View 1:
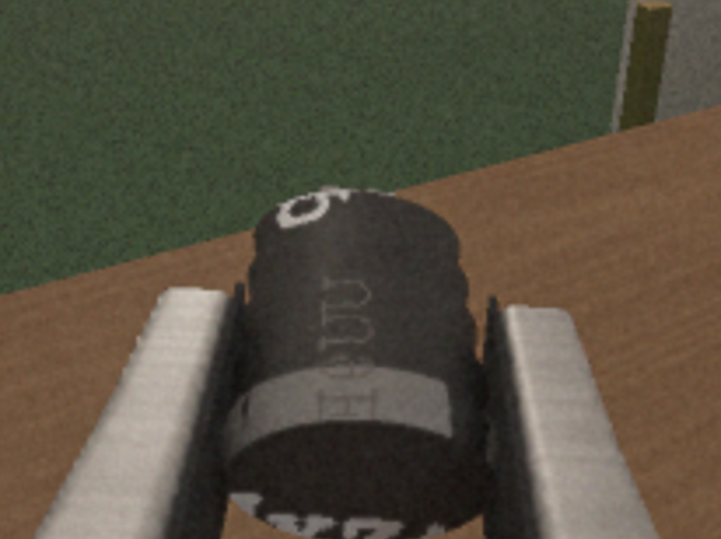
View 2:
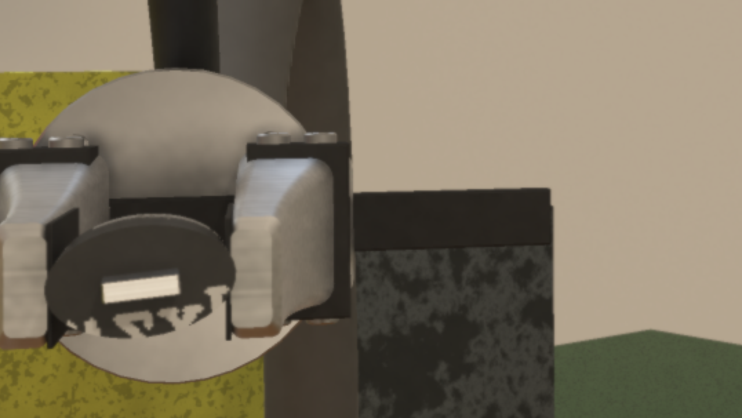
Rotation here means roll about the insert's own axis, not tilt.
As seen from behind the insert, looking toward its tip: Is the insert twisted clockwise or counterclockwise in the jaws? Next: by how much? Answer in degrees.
5° clockwise
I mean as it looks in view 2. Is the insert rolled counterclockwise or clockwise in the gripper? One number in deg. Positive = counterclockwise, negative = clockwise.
5
